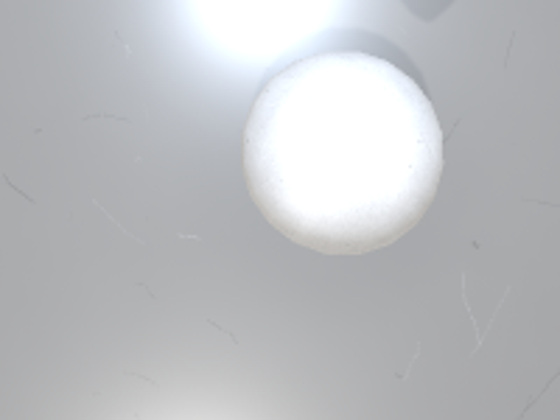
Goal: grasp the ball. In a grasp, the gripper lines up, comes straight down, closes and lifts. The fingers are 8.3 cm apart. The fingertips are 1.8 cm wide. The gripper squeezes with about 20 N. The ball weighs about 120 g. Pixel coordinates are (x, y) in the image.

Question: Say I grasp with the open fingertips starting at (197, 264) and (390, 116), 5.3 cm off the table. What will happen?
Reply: A finger hits the ball on the way in.
